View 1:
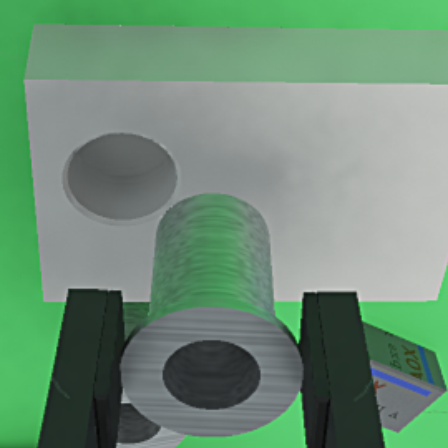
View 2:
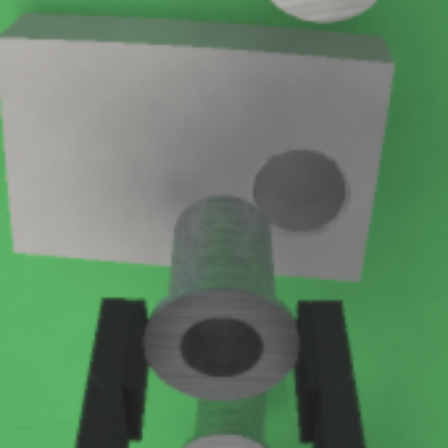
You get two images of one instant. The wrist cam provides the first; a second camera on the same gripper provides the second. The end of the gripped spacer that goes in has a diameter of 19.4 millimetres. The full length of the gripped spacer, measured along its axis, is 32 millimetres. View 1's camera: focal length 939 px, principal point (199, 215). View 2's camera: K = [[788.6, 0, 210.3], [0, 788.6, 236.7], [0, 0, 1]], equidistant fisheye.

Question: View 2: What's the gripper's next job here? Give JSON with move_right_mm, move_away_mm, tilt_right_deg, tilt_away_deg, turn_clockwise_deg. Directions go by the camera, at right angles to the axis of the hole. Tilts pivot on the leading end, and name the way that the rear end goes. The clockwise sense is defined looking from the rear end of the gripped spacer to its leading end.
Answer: {"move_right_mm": 15.6, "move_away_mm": -0.8, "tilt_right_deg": -4, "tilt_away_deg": -4, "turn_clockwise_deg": 0}
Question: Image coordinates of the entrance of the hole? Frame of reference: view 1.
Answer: (122, 181)
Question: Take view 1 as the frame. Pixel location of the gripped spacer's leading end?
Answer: (212, 240)
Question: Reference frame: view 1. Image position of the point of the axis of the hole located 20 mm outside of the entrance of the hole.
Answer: (120, 254)
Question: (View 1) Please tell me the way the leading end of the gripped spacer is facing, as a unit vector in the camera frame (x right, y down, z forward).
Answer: [0.02, -0.58, 0.81]
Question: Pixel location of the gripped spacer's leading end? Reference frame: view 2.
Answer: (222, 236)
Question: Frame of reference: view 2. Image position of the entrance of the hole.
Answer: (299, 194)
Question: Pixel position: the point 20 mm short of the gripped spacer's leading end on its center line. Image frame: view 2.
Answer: (221, 302)
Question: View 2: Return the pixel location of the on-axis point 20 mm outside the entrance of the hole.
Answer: (301, 242)
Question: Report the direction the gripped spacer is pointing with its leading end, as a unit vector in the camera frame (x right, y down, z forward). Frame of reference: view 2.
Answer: [0.02, -0.58, 0.81]
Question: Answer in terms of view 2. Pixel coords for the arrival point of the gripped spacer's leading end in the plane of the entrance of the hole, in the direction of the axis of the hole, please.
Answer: (228, 193)
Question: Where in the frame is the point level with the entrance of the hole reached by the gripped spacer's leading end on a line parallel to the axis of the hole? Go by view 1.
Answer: (206, 175)
